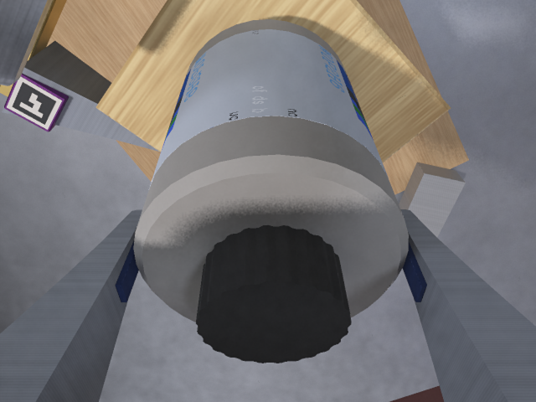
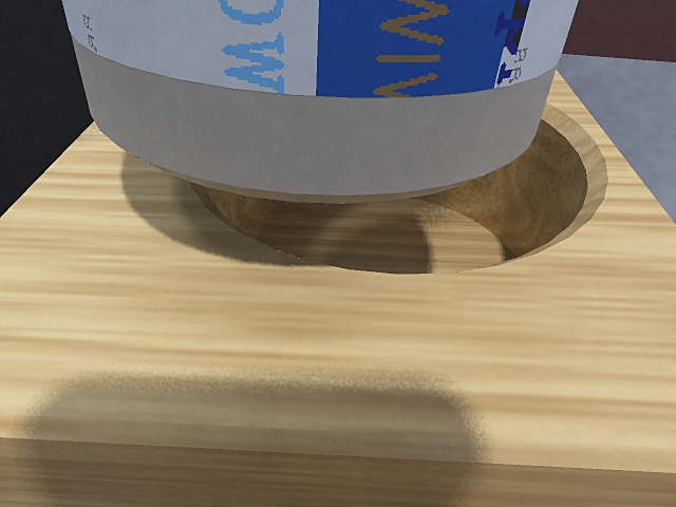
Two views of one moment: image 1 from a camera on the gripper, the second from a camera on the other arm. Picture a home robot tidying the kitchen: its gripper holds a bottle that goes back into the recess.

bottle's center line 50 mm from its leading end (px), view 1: (269, 206)
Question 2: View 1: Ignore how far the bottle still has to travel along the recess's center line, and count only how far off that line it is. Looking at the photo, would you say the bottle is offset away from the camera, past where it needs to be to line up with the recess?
No
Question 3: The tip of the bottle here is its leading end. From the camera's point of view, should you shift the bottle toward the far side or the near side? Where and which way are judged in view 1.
The far side
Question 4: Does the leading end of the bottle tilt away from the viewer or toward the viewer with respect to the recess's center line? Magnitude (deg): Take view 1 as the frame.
toward, 6 degrees
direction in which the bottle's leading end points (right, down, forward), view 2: [-0.06, 0.80, 0.59]
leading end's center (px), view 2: (318, 106)
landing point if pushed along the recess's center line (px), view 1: (266, 93)
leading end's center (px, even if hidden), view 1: (266, 103)
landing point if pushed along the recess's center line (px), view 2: (320, 165)
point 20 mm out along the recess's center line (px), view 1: (266, 156)
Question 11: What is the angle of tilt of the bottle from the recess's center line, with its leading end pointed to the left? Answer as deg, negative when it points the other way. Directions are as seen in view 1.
1
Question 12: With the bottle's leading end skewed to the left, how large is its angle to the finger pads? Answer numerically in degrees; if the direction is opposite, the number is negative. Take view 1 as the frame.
1
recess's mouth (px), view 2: (390, 137)
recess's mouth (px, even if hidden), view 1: (266, 129)
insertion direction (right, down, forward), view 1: [0.00, -0.60, 0.80]
